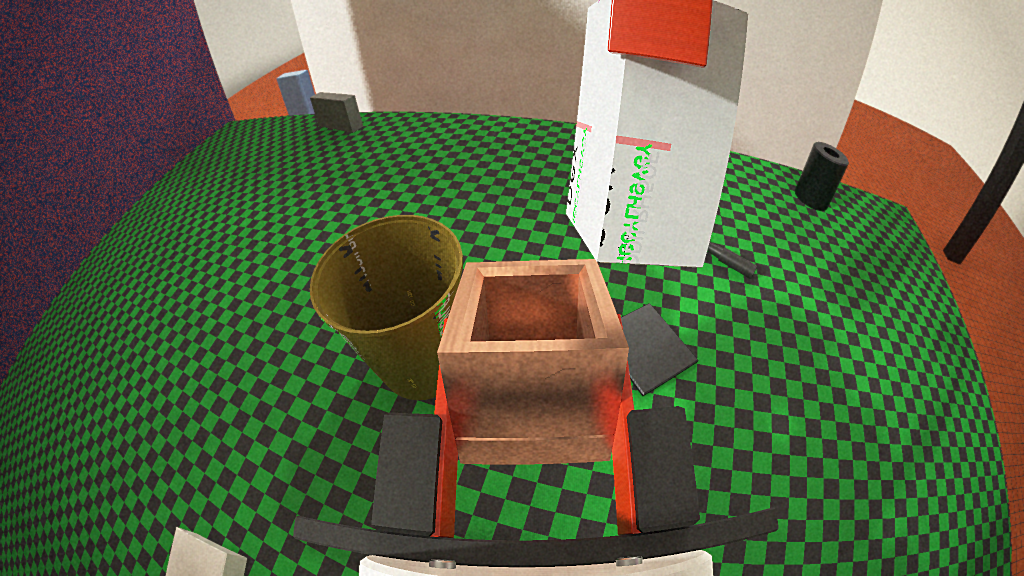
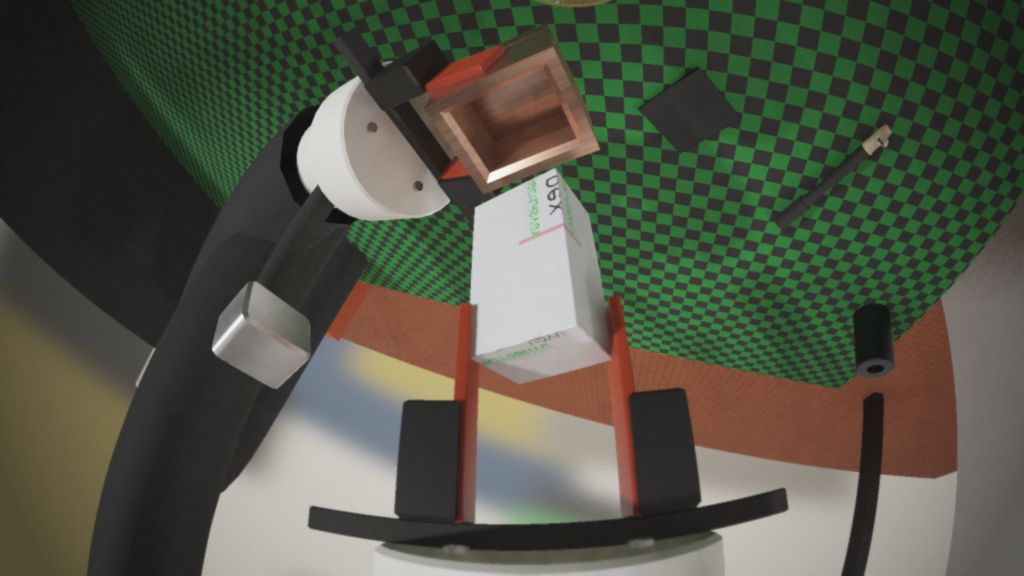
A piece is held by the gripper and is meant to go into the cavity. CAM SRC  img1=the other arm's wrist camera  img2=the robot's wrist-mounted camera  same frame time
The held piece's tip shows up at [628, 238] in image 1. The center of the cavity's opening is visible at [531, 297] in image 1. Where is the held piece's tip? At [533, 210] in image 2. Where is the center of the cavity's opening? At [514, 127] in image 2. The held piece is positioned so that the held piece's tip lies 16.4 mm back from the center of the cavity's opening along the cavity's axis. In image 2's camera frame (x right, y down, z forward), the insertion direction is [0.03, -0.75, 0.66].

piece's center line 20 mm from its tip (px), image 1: [643, 150]
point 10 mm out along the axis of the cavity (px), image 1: [530, 259]
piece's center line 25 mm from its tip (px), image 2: [537, 272]
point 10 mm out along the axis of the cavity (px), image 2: [513, 141]
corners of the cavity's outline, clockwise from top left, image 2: [448, 114], [543, 70], [577, 141], [489, 176]
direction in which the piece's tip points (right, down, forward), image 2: [-0.02, -0.82, 0.57]
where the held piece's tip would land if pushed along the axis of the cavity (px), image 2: [532, 181]
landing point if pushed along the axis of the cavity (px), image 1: [623, 302]

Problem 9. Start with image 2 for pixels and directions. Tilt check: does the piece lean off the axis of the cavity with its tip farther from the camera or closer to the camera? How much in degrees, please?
6.3 deg closer

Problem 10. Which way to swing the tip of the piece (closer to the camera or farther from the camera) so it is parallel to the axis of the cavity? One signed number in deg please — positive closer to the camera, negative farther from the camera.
-6.3

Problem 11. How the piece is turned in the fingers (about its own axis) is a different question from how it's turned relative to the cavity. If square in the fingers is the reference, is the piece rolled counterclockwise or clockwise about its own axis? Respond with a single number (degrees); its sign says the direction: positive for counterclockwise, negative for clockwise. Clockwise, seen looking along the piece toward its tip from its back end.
28.2

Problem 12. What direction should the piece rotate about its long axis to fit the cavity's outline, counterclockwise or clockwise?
clockwise

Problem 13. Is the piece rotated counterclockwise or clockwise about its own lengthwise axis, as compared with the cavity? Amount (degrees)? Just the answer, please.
6.1 deg counterclockwise

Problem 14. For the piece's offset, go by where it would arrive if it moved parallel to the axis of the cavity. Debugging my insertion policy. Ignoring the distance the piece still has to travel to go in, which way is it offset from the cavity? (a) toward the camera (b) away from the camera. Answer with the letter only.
b

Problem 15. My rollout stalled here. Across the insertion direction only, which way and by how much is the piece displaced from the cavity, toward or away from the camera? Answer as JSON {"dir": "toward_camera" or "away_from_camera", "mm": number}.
{"dir": "away_from_camera", "mm": 21.5}

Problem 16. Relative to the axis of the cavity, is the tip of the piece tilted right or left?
left

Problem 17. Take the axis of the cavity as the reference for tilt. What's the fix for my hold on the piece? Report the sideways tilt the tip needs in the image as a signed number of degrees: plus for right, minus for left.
2.7°
